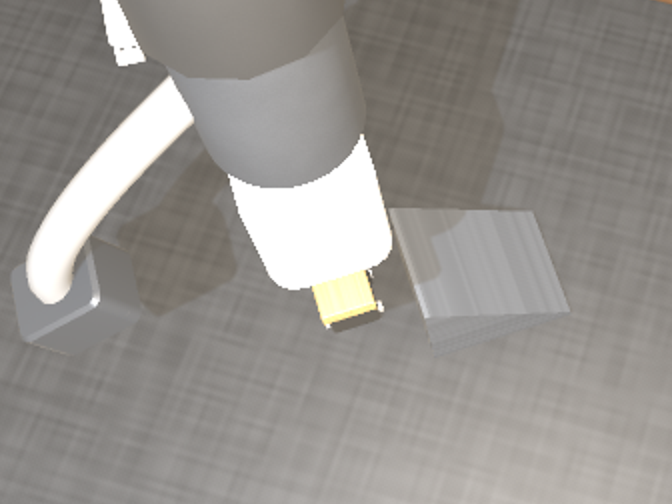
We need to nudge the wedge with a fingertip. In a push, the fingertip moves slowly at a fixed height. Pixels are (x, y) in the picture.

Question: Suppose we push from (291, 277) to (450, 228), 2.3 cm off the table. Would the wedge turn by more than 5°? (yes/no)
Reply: yes
